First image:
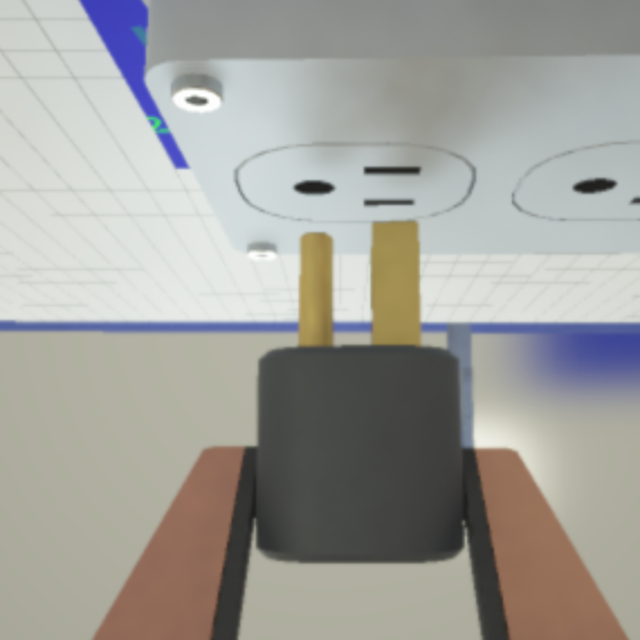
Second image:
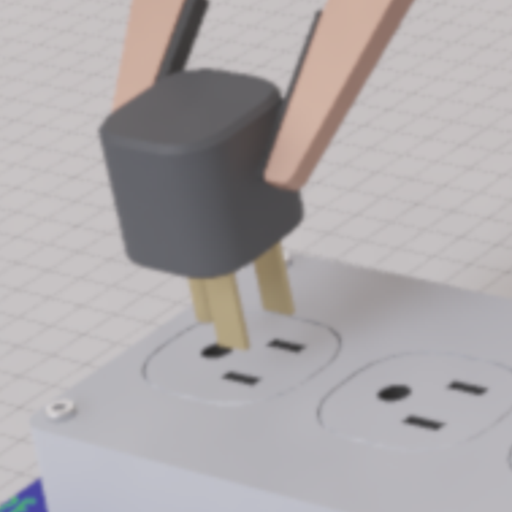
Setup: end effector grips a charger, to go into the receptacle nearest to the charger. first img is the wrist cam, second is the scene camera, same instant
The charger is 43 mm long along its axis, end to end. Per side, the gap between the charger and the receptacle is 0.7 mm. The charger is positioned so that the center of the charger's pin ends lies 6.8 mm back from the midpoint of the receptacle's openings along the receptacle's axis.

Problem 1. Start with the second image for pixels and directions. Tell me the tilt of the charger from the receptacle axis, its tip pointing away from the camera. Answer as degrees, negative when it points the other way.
2
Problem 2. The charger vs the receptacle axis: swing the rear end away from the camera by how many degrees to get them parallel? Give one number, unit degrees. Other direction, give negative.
2
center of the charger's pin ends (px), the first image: (357, 234)
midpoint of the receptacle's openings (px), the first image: (354, 187)
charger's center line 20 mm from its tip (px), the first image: (358, 375)
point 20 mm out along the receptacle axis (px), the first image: (355, 324)
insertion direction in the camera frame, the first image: [0.01, -0.98, 0.21]
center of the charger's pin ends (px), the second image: (235, 324)
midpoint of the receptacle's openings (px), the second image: (241, 356)
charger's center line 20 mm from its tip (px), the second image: (213, 225)
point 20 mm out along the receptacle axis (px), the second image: (223, 256)
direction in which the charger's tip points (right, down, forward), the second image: [0.16, 0.89, 0.44]
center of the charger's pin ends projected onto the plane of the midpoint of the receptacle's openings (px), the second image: (241, 358)
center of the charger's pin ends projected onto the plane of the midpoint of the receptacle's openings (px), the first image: (357, 189)
